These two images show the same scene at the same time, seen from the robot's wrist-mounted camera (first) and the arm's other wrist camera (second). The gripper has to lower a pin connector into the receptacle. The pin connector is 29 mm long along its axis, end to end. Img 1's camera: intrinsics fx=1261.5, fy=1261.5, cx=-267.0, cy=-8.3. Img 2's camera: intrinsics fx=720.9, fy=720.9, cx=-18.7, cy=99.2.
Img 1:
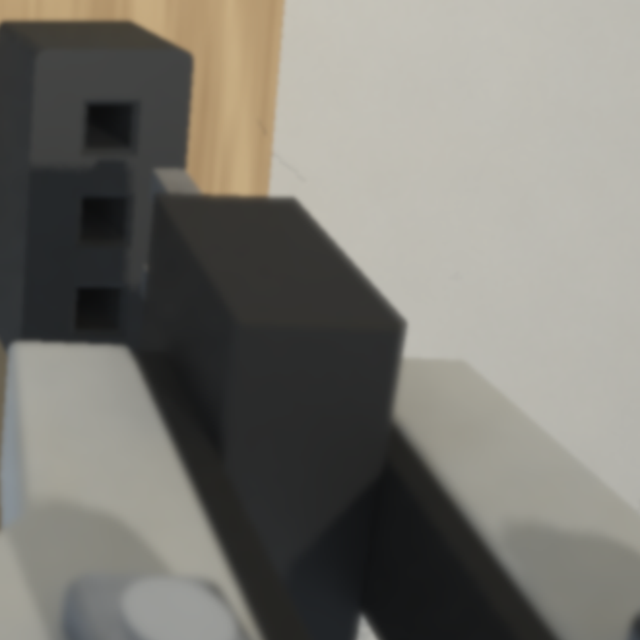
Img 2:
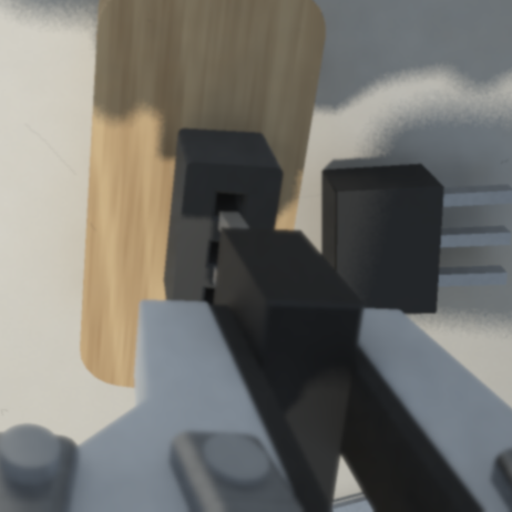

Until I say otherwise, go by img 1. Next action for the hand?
Tilt the pin connector's rear end 6° right and 5° up in the image, pivoting on its tip. Shift the pin connector 1.4 mm left and 1.8 mm up in the image. Then guide it straight in.
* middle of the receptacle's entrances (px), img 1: [105, 220]
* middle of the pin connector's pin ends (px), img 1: [157, 279]
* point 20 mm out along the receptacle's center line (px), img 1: [201, 320]
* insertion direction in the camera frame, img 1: [-0.04, -0.16, 0.99]
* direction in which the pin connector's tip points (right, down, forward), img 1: [0.06, -0.25, 0.97]
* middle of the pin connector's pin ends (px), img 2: [222, 274]
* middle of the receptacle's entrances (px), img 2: [223, 255]
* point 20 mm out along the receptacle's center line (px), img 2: [247, 342]
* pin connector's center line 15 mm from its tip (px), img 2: [256, 337]
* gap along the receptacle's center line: 8.3 mm
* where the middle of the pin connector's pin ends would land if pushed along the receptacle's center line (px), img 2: [214, 243]
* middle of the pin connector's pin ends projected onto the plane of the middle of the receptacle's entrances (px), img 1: [121, 241]
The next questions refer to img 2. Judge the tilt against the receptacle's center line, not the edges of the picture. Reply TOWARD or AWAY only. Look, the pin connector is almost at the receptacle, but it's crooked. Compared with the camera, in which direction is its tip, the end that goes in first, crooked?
AWAY
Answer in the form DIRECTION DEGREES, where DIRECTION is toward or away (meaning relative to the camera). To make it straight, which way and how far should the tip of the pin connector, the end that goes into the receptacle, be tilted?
toward 3
